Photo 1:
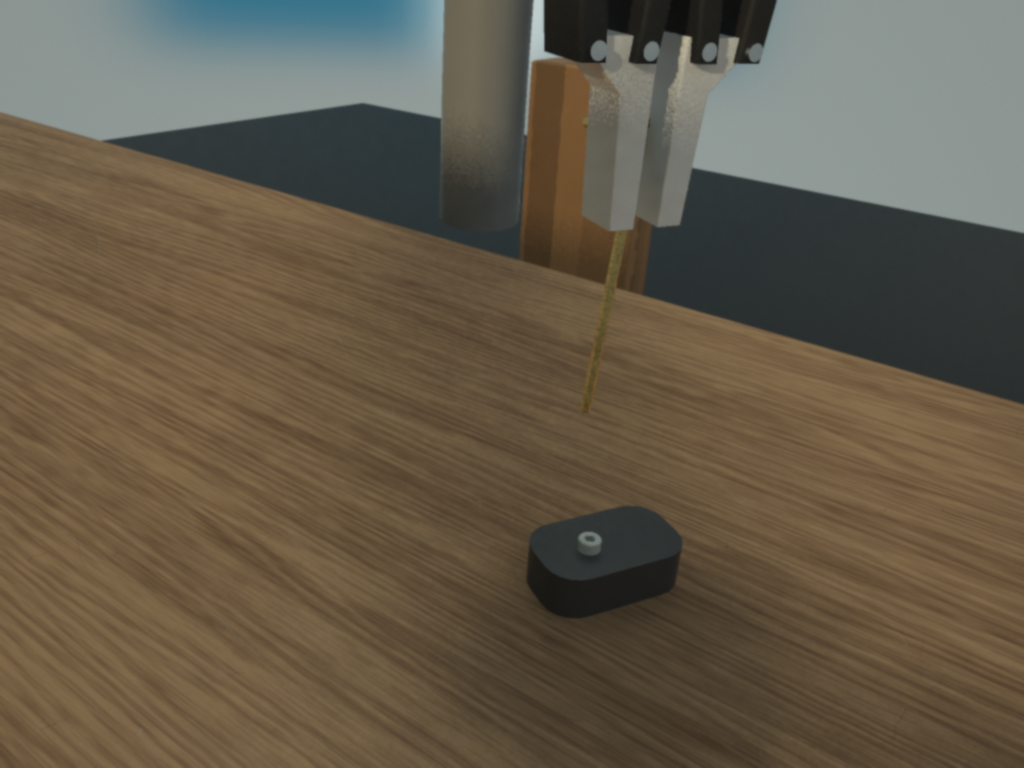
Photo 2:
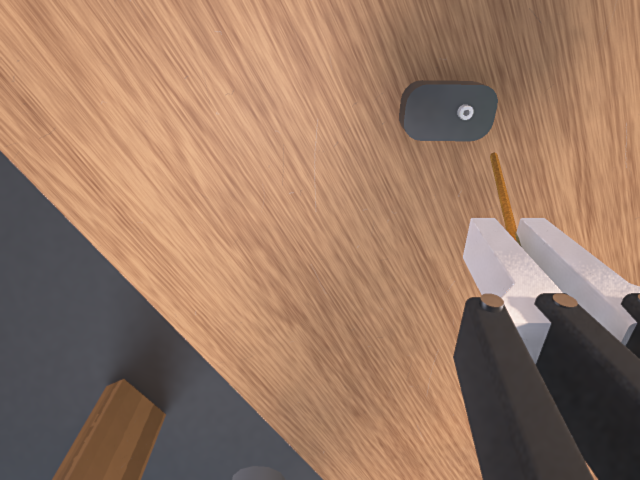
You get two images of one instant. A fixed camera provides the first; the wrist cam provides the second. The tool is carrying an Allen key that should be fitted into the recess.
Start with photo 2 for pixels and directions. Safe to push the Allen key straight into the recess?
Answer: Not yet. Swing the Allen key's back end 13 deg right and 10 deg up in the image, pivoting on its tip. Move the Allen key 10 mm up in the image. Then push it straight in.
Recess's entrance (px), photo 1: [590, 538]
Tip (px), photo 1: [584, 411]
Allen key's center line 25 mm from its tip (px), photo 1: [601, 328]
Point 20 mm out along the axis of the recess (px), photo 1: [596, 483]
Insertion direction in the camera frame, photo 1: [-0.05, 0.89, 0.46]
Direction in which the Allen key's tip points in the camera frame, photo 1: [-0.18, 0.96, 0.20]
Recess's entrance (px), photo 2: [466, 113]
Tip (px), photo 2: [493, 155]
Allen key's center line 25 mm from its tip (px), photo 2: [500, 185]
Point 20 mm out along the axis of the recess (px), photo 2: [481, 122]
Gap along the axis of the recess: 39 mm
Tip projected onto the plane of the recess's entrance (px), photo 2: [464, 132]
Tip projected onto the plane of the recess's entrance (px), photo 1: [573, 520]

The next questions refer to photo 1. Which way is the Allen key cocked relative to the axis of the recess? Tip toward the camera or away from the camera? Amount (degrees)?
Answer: 16 deg toward

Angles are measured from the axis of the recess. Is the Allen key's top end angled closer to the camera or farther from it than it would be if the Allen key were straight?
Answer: It's angled farther from the camera.

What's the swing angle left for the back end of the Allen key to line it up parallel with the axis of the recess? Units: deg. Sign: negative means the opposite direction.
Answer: 5

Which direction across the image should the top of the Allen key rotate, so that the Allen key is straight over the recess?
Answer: Left
